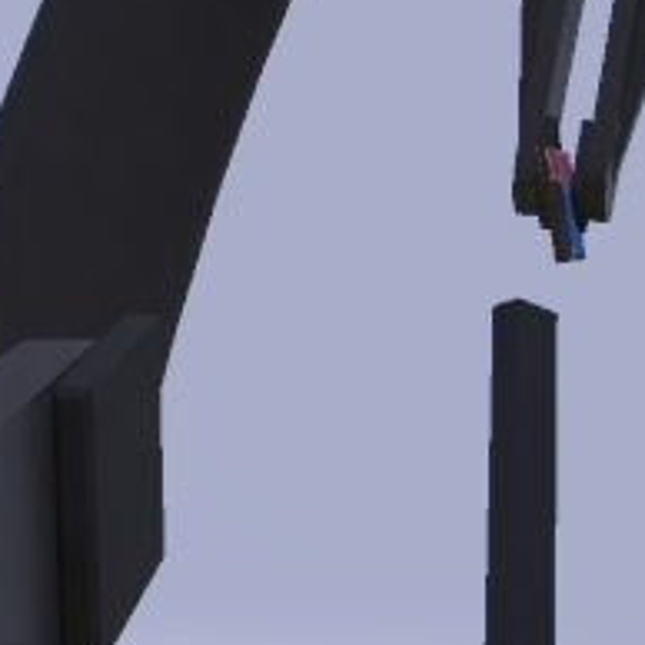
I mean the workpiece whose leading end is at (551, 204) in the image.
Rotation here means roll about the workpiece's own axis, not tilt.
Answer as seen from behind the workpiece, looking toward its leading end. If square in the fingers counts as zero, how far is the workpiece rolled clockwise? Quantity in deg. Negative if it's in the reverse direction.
14
